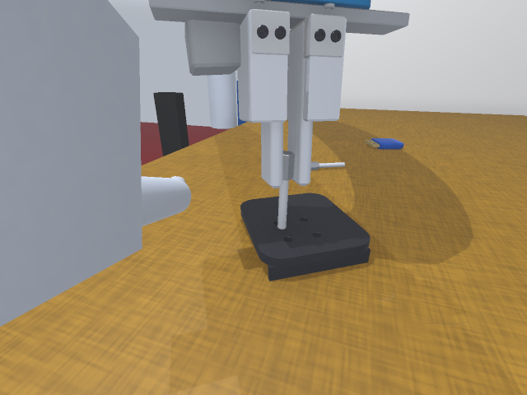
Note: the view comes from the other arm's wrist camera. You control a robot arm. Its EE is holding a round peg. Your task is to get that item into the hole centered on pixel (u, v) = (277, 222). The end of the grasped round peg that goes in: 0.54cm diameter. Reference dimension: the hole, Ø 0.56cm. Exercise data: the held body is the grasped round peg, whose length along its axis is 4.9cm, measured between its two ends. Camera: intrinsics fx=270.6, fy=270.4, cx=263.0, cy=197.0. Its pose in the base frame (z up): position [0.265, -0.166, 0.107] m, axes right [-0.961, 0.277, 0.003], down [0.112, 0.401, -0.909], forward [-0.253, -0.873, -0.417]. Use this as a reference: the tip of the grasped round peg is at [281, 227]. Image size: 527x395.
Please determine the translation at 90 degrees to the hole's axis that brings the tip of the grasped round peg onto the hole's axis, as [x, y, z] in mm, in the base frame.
[-0.1, -8.7, 0.0]
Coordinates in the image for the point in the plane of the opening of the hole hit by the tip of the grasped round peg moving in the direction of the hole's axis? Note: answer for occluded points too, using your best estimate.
[281, 229]
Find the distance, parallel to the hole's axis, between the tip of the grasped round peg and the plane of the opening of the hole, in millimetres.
2 mm
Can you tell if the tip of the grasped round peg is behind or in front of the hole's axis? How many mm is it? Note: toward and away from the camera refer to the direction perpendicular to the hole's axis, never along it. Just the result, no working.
8 mm in front
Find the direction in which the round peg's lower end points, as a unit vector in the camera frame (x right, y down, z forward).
[-0.02, 0.91, 0.41]
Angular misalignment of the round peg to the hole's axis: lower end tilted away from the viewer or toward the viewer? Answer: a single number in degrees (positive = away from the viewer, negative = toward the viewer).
0
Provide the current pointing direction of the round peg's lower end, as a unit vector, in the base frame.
[0.02, 0.00, -1.00]
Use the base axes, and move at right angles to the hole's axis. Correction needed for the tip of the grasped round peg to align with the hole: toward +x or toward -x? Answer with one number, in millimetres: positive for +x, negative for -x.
0
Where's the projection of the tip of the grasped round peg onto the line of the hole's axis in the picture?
[277, 220]
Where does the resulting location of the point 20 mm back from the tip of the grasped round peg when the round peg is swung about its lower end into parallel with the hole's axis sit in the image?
[282, 198]
